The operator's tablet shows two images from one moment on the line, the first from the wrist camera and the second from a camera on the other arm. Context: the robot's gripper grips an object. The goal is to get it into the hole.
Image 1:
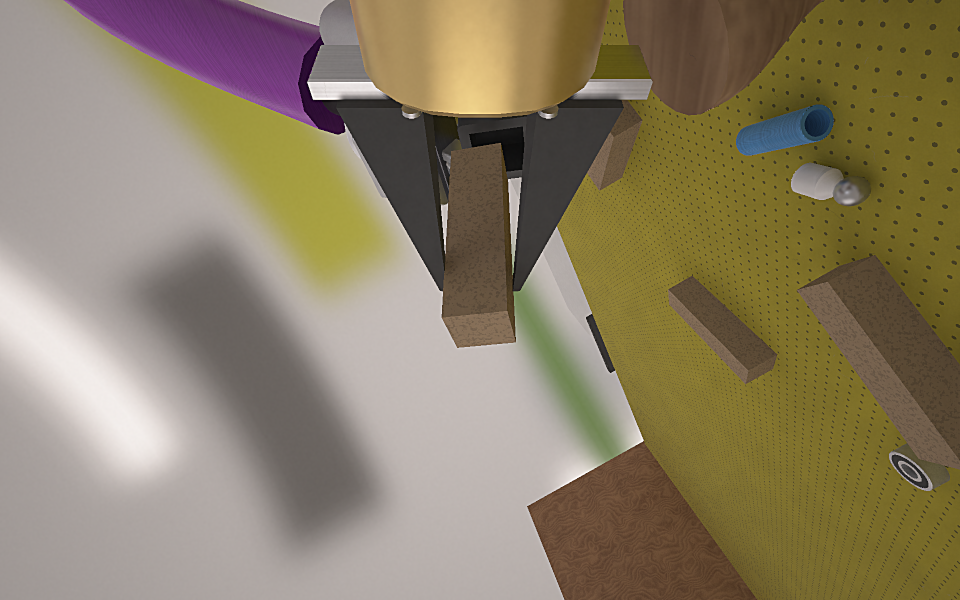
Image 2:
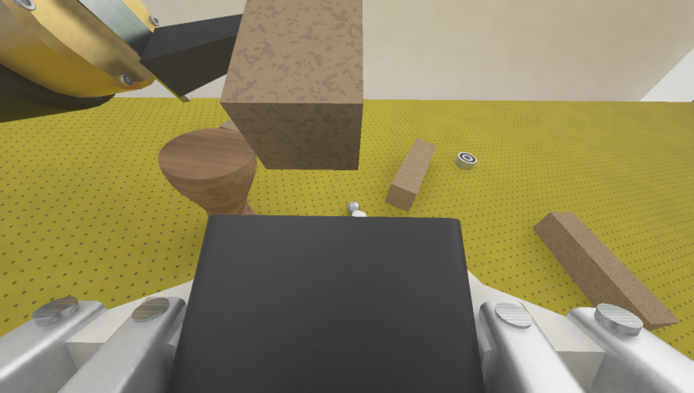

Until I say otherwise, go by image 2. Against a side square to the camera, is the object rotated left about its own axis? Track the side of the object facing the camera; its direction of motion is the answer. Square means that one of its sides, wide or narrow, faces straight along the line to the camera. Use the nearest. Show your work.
Across its leading end, its midline runs from [248, 143] to [360, 144]
Square to the camera, that would run from [244, 135] to [358, 151]
So it's rolled about 13° left
Answer: Yes
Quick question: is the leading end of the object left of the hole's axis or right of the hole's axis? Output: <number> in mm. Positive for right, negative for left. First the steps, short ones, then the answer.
Leading end at [303, 143], hole at [339, 240]
Gap along the axis ≈ 21.6 mm
Pushed straight in, it lands at [294, 231]
Its miss has a component of 45.4 px left
Scale that way ≈ 4.39 px/mm
Offset = 45.4 / 4.39 = 10.3 mm
Answer: -10.3
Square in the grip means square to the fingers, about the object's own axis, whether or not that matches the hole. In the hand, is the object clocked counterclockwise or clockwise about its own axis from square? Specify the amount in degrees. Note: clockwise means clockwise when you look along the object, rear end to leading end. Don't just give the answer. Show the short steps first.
Across its leading end, its midline runs from [248, 143] to [360, 144]
Square in the fingers, that would run from [253, 149] to [359, 137]
So it's rolled about 11° counterclockwise
Answer: 11 degrees counterclockwise
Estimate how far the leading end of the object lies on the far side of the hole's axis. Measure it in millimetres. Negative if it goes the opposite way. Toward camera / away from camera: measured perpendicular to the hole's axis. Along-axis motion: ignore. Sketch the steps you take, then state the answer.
Image 2: leading end at [303, 143], hole at [339, 240]
Image 1: leading end at [480, 167], hole at [499, 152]
Let g be the gap along the axis, d the offset away from image 2's camera, and s the offset to the right in image 2
s ≈ -10.3 mm
In image 2 it looks 22.9 mm out along the axis: 0.98 g - 0.18 d - 0.02 s = 22.9
In image 1 it looks -10.6 mm across the axis (right is positive): 0.97 d + 0.26 s = -10.6
Solving: g = 21.7 mm, d = -8.2 mm
Answer: -8.2
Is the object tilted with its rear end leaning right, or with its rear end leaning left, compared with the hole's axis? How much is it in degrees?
1 degree left
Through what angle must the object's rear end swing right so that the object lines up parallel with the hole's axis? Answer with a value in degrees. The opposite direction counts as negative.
1
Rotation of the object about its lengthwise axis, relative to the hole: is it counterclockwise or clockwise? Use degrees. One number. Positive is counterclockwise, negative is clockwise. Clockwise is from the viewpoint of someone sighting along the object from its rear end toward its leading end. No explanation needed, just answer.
2
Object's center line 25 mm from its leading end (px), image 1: [480, 198]
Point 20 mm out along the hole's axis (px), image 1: [499, 174]
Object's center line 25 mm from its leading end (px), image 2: [311, 67]
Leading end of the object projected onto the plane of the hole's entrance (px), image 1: [480, 142]
